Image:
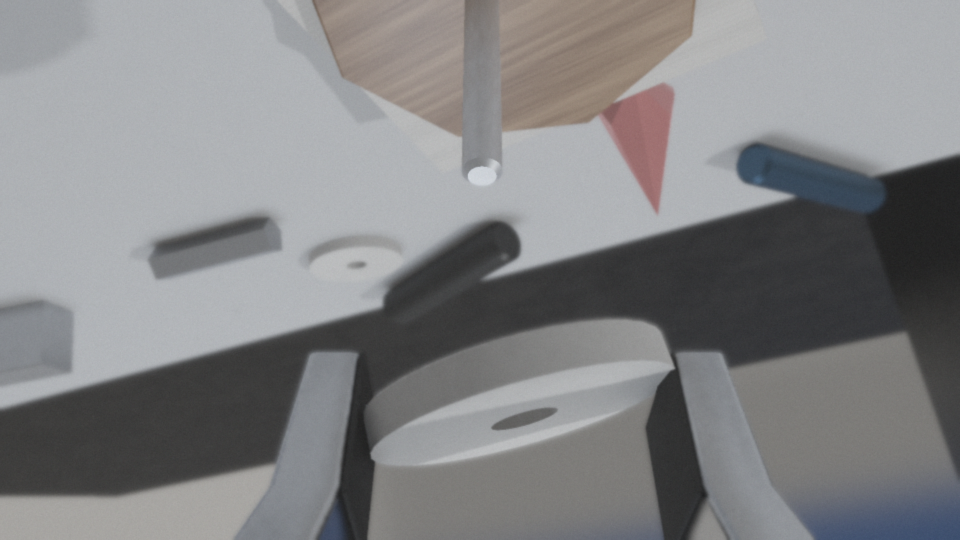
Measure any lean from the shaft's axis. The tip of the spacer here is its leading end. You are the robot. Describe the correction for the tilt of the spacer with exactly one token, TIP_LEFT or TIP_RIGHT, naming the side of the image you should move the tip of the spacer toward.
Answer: TIP_RIGHT
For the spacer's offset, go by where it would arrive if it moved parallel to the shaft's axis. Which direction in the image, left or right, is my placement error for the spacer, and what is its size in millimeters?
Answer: Right, 4 mm
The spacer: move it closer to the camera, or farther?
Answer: Farther
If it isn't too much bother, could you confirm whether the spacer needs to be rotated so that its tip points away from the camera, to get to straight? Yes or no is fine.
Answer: Yes
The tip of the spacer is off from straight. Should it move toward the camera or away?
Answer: away
